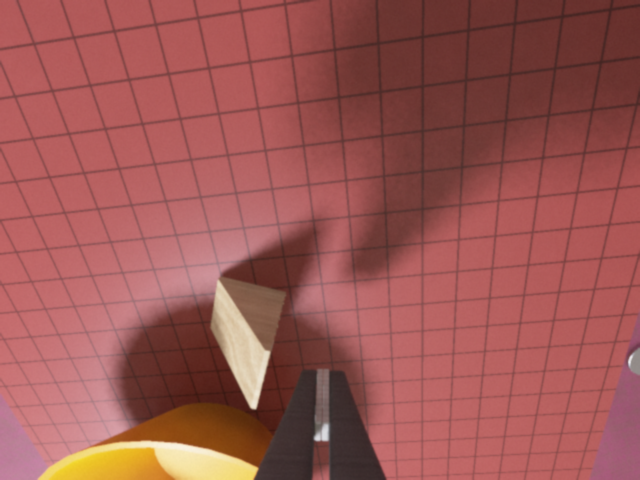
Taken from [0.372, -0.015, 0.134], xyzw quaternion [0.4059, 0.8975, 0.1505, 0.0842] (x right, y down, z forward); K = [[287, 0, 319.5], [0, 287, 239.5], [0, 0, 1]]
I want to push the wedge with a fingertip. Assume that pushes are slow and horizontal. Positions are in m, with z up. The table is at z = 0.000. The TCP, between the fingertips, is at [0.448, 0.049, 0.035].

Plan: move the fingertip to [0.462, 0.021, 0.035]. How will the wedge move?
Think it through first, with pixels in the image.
The push goes from [323, 376] to [252, 360].
In the image, it goes mostly left.
The center of mass is at [250, 329]. Projected to the push's height, it's at [238, 357].
The push's line passes through the center of mass.
Pushing left, through the center of mass, slides it with almost no turn.
Answer: It slides along with almost no turn.
